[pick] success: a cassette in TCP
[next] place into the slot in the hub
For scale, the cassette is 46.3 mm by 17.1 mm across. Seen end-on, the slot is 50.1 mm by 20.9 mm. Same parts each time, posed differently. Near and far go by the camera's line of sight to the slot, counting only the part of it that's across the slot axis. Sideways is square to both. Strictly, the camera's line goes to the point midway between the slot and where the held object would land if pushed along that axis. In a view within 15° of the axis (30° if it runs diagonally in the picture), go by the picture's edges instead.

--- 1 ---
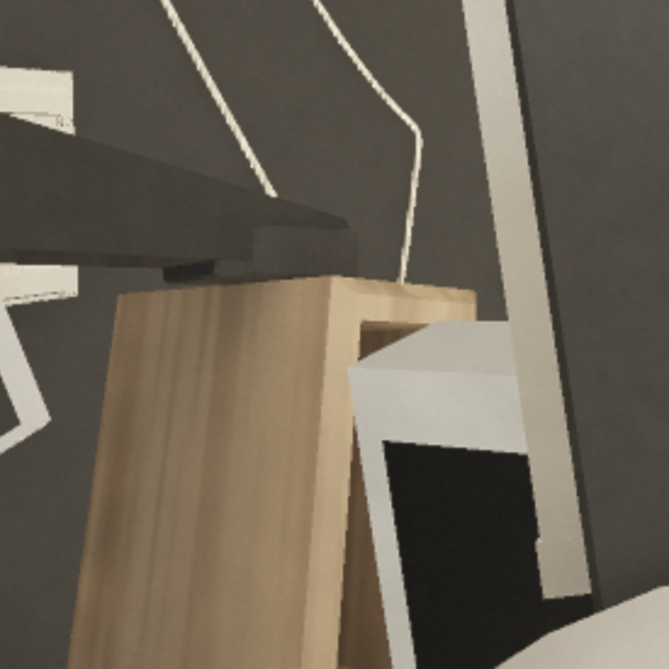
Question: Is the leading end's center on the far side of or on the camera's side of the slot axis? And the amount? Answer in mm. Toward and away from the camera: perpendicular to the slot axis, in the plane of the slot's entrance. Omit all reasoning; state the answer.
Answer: Camera's side, 11 mm

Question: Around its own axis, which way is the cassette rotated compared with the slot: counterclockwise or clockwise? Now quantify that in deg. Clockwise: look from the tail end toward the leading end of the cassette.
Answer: Counterclockwise, 21°

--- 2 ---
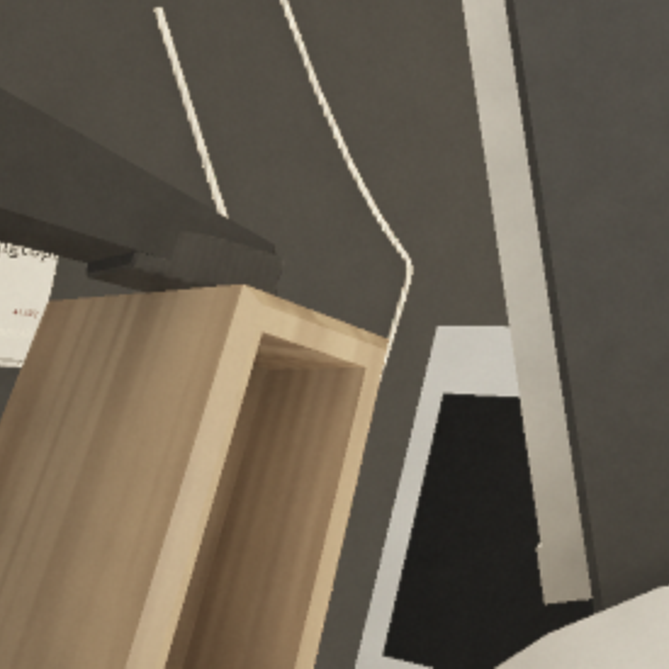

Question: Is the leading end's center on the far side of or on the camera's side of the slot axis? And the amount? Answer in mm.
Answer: Far side, 3 mm

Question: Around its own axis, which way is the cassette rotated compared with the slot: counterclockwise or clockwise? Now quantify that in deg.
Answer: 0°
